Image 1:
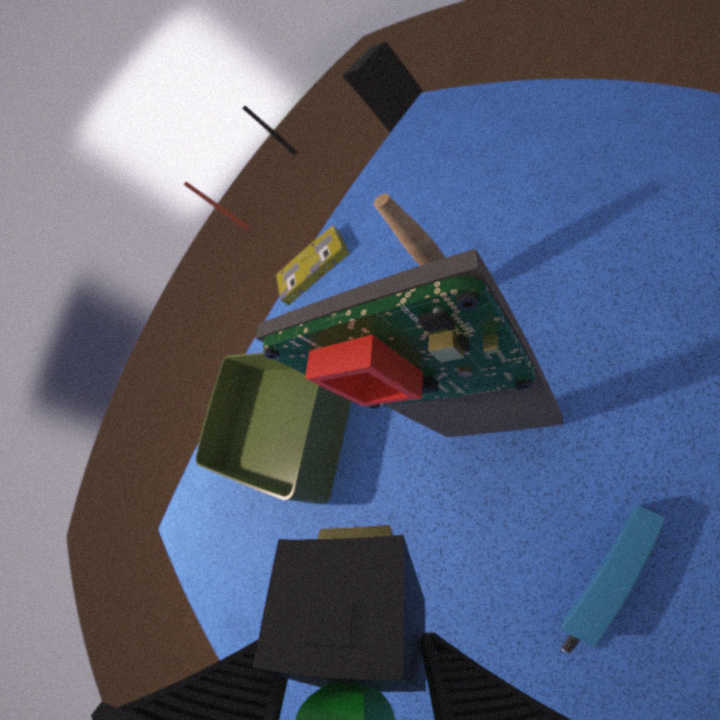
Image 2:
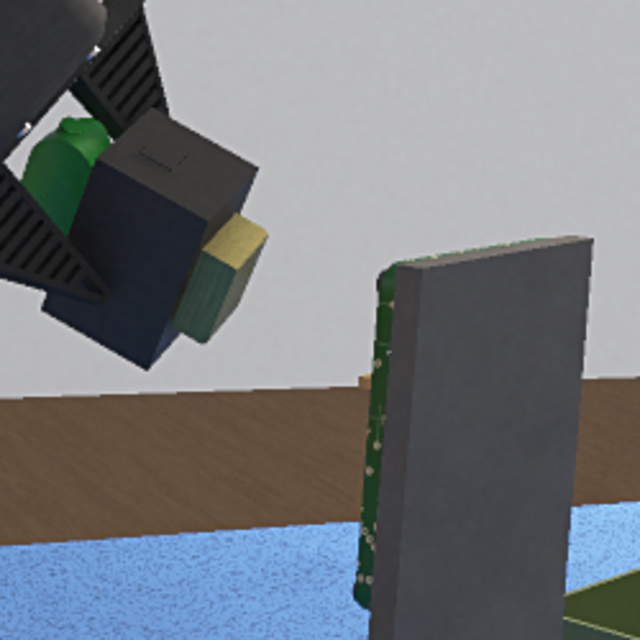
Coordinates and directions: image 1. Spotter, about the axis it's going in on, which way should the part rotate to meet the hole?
Counterclockwise
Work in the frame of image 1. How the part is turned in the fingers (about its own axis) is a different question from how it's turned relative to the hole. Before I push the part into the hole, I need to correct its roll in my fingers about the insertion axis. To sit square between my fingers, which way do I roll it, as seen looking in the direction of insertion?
Clockwise
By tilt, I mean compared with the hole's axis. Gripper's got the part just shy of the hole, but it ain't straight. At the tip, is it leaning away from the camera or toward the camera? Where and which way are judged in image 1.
Away
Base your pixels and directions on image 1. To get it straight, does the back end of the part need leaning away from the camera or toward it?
Away from the camera
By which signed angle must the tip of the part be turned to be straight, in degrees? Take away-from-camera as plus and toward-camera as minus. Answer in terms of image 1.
-31°
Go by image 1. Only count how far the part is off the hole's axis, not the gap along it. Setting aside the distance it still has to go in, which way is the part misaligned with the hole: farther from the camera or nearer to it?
Nearer
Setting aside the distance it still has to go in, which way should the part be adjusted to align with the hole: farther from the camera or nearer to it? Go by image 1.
Farther
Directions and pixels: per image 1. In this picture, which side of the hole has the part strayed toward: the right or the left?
It has strayed toward the right.
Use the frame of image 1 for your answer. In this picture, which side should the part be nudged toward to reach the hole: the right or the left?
It should be nudged toward the left.
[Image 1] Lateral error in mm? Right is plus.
4.9 mm
